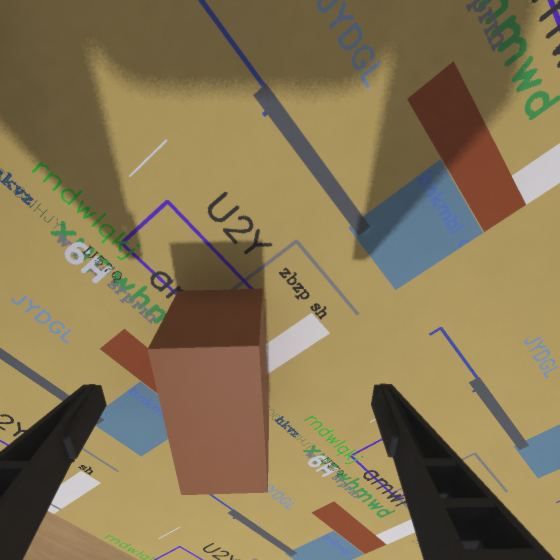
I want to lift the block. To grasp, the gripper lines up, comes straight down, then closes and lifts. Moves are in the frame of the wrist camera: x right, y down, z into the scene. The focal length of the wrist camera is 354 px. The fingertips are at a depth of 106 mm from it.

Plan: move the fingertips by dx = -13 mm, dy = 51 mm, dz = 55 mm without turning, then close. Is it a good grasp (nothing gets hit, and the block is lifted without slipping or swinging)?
No.
